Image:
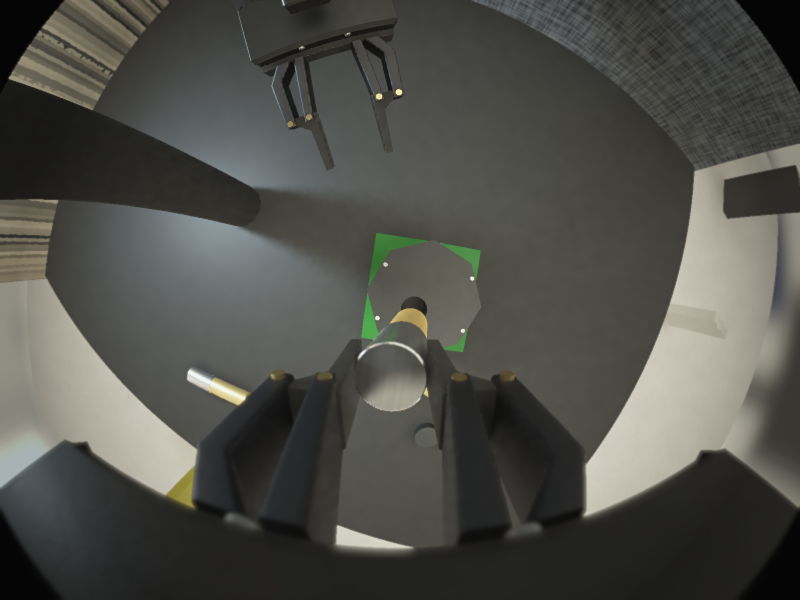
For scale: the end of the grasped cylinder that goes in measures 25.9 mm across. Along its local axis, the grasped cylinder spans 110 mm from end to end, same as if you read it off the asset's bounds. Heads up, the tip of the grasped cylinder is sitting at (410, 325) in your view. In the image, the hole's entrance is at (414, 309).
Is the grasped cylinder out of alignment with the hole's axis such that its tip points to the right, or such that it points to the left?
Right
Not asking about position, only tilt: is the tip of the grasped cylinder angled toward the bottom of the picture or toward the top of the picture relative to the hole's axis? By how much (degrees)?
Down, 0.5°
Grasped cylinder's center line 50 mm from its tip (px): (404, 340)
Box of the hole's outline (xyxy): [400, 296, 427, 322]
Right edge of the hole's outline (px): (427, 309)
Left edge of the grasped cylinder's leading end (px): (393, 324)
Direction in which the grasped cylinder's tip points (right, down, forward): [0.11, -0.09, 0.99]
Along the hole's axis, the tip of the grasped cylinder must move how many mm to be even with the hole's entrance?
Unclear from nearly end-on: probably 73 to 104 mm. A look from the side would help.
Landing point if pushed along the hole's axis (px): (407, 309)
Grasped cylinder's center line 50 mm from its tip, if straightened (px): (413, 341)
